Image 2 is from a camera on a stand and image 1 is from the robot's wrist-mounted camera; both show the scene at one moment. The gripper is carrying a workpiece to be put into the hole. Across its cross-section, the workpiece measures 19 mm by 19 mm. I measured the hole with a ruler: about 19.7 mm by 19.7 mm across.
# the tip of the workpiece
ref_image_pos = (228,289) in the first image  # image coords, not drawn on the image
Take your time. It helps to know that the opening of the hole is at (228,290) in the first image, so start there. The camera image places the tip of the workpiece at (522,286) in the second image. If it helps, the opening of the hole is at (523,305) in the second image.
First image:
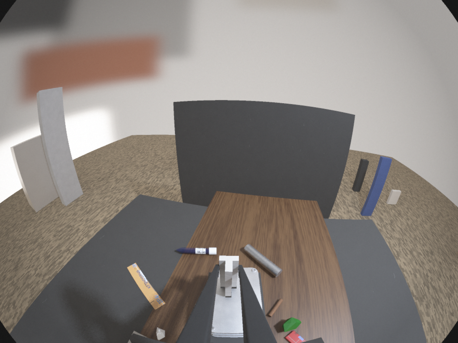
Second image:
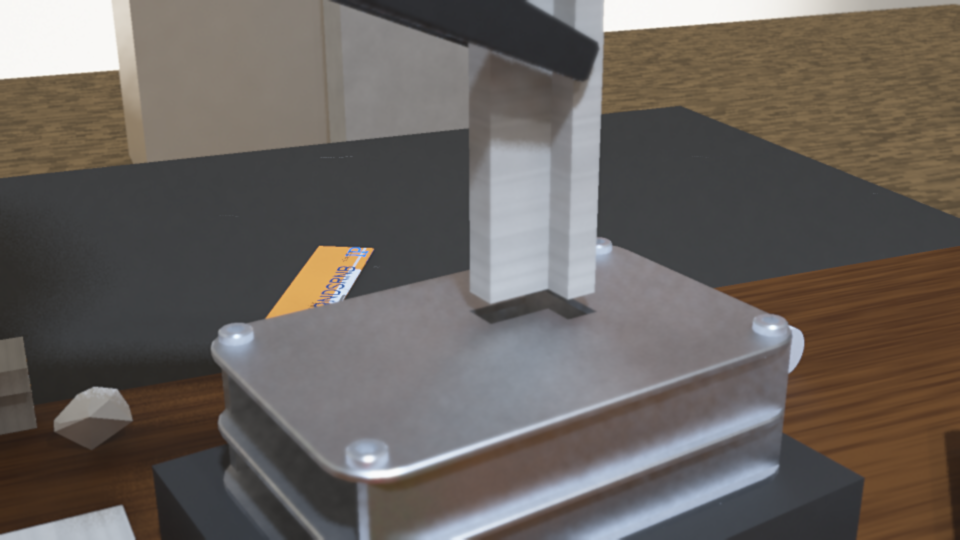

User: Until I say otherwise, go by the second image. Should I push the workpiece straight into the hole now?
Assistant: Yes. It's lined up and straight, so guide it straight in.
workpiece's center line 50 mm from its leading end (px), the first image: (228,267)
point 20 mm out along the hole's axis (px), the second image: (524,204)
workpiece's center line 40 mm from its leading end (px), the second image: (525,74)
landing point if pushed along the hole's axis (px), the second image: (522,305)
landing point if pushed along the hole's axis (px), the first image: (228,290)
